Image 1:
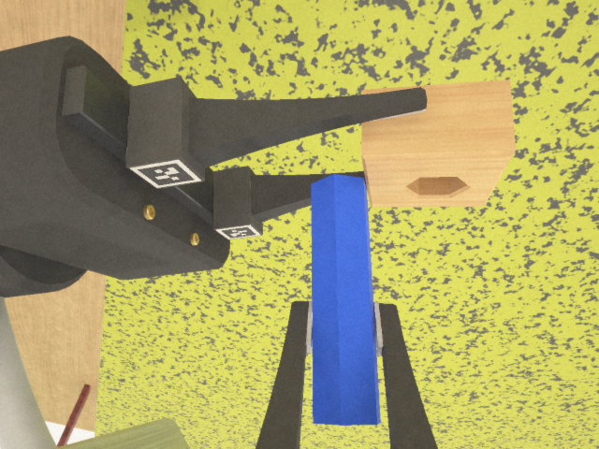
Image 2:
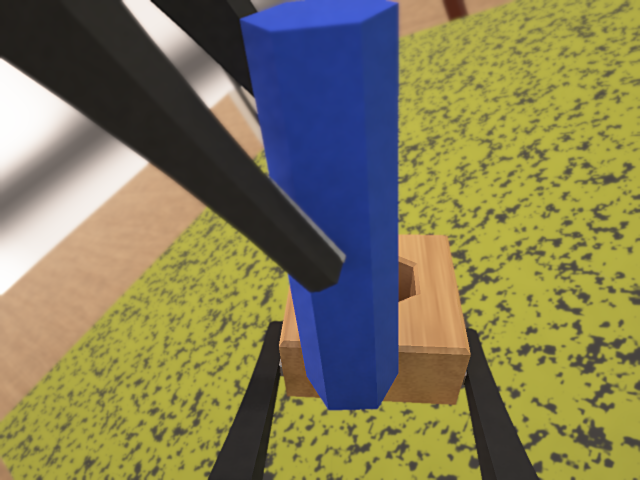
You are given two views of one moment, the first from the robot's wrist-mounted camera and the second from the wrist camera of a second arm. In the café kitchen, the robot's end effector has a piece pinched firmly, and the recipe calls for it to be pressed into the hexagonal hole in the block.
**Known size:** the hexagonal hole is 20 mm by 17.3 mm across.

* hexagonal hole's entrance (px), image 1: (435, 188)
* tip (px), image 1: (339, 187)
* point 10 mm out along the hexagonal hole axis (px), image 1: (436, 217)
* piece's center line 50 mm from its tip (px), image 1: (344, 342)
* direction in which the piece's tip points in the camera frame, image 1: [0.00, -0.93, 0.36]
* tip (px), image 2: (352, 374)
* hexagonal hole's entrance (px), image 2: (382, 277)
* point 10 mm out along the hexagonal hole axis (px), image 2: (384, 249)
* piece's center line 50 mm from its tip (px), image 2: (332, 166)
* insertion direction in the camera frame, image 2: [0.04, 0.75, 0.66]
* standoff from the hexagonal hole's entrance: 1.9 mm
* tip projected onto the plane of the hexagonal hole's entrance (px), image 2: (352, 379)
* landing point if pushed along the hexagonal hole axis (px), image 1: (339, 182)

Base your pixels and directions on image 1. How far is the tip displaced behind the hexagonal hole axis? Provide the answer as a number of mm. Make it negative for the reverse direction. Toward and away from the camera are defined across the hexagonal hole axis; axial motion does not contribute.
-6.4

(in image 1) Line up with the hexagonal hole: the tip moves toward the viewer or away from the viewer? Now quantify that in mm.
away, 6.4 mm

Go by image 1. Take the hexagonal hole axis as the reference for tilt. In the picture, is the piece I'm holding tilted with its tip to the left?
Yes

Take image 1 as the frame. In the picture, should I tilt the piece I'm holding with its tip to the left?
No

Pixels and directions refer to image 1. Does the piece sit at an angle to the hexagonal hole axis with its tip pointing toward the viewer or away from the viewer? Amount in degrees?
away, 4.0 degrees

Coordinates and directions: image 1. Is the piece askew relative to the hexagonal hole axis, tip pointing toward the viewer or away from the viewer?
away

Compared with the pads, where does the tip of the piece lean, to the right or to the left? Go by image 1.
left

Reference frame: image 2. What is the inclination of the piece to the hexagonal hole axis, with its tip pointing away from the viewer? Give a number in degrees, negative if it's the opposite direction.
-4.3

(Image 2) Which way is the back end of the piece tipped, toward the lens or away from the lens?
Away from the lens
